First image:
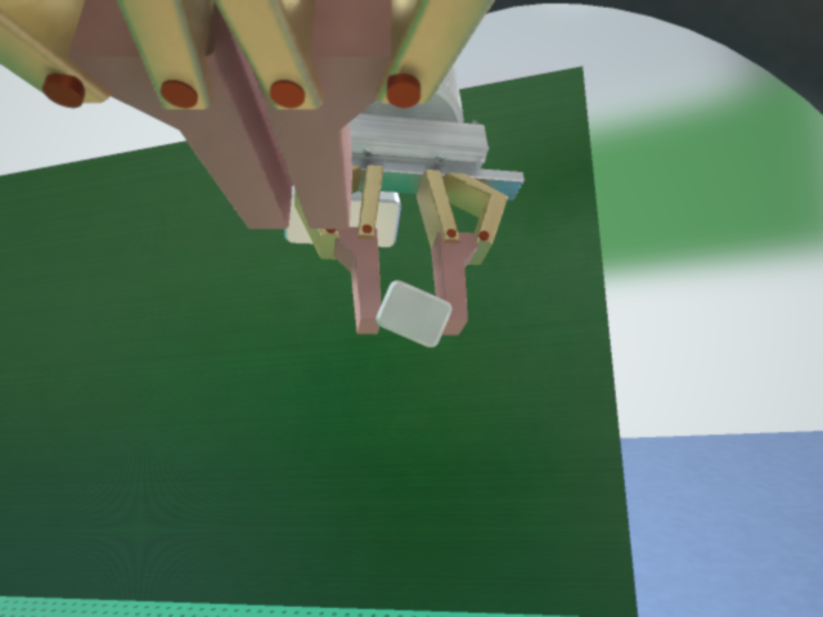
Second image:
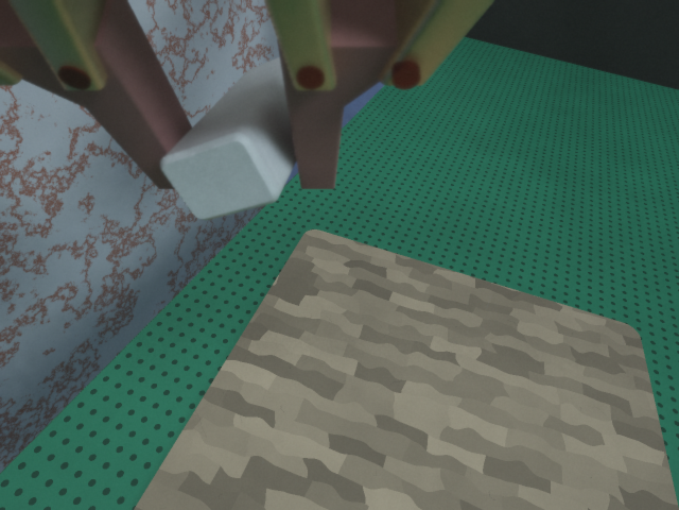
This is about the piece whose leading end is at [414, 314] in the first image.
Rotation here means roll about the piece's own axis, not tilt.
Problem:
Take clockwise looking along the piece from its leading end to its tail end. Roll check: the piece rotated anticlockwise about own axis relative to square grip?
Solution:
No
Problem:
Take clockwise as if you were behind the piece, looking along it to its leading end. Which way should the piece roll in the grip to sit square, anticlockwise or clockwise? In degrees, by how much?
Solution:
22° clockwise
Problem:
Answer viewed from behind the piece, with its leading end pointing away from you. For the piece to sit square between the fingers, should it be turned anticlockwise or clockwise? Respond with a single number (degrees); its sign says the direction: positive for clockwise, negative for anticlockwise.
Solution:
22
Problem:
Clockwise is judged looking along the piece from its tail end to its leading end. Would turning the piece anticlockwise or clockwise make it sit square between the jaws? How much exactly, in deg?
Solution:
22° clockwise
